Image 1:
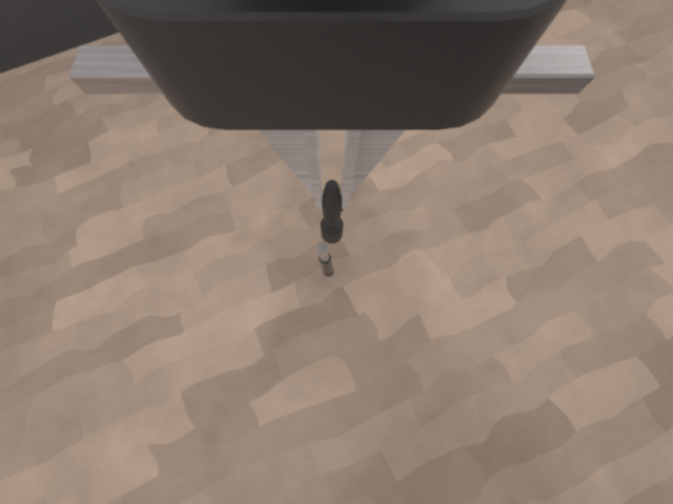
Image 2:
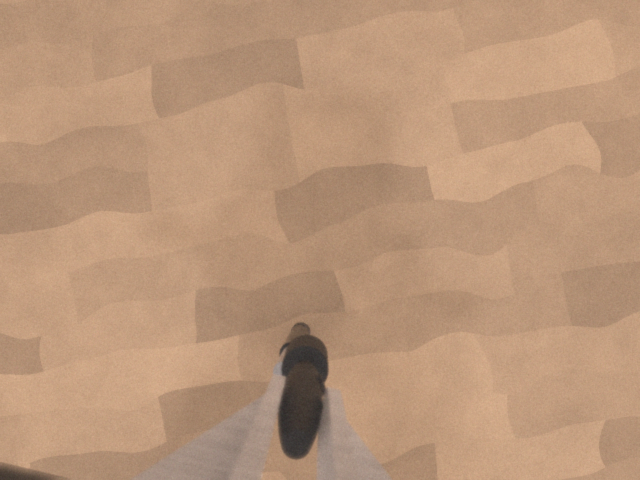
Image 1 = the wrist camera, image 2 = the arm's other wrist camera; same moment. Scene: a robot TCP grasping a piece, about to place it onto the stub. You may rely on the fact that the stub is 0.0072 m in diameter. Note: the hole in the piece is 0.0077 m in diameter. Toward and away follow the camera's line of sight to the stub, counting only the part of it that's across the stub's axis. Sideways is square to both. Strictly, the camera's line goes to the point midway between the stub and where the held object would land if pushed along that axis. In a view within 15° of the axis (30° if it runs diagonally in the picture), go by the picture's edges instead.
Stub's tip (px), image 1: (322, 247)
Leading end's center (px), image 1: (331, 233)
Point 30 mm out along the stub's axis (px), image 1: (318, 231)
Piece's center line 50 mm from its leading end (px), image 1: (331, 200)
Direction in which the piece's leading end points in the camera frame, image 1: [0.00, 0.29, 0.96]
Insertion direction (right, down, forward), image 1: [0.04, 0.30, 0.95]
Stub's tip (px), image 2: (282, 371)
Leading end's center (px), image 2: (306, 355)
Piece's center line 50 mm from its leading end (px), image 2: (299, 412)
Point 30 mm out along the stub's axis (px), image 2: (269, 400)
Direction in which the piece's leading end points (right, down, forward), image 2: [0.00, 0.00, 1.00]
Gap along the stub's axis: 4 mm
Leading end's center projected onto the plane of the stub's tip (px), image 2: (307, 353)
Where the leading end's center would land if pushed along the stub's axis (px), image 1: (332, 235)
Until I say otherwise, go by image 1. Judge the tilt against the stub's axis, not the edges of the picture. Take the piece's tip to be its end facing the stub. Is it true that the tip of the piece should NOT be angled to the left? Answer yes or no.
yes
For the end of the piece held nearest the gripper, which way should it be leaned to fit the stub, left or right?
left
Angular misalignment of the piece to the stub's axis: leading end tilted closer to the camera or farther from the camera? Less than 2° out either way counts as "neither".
neither
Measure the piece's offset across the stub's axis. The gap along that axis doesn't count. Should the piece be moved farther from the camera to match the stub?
No
